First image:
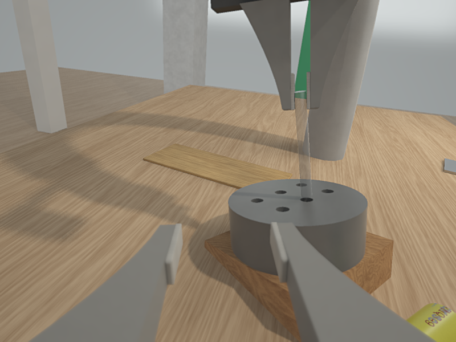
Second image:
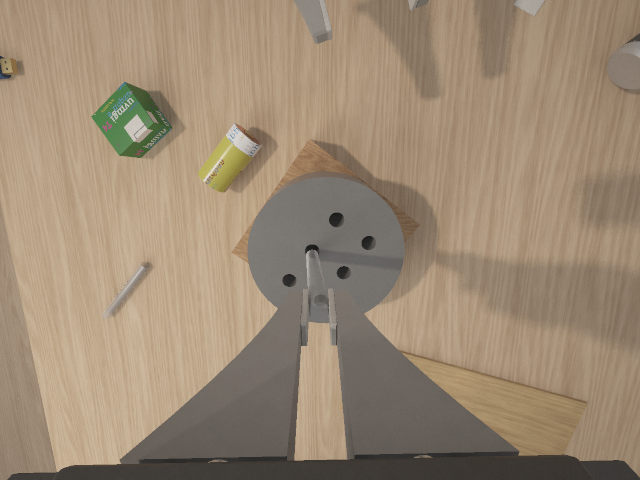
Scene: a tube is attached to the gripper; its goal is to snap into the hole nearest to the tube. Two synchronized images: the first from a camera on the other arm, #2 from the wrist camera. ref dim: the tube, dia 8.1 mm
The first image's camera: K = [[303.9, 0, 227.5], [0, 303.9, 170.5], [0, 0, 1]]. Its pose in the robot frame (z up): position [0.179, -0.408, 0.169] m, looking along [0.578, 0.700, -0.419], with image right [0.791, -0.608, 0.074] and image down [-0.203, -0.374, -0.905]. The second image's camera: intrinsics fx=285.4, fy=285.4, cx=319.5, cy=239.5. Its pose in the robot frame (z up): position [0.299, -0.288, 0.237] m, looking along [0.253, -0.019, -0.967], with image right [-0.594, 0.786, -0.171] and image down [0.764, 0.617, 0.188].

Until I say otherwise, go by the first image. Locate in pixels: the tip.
[306, 196]

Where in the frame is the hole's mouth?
[306, 199]

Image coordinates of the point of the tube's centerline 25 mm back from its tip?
[304, 165]

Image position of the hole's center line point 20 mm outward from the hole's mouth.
[306, 174]

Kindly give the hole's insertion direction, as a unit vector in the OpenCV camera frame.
[0.07, 0.97, 0.25]

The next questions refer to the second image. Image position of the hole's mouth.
[312, 251]

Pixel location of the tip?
[312, 255]

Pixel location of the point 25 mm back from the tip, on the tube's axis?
[313, 267]

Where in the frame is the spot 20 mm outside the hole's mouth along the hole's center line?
[311, 263]

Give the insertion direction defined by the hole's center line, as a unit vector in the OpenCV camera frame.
[-0.01, -0.32, 0.95]

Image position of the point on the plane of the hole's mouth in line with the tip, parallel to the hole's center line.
[312, 254]

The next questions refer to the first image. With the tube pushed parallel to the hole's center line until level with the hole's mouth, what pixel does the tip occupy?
[306, 198]

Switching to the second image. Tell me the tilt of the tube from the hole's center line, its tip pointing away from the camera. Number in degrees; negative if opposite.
6

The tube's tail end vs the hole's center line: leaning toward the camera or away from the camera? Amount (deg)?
6° toward

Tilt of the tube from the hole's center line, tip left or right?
Left

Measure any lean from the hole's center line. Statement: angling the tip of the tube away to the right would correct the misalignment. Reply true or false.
true
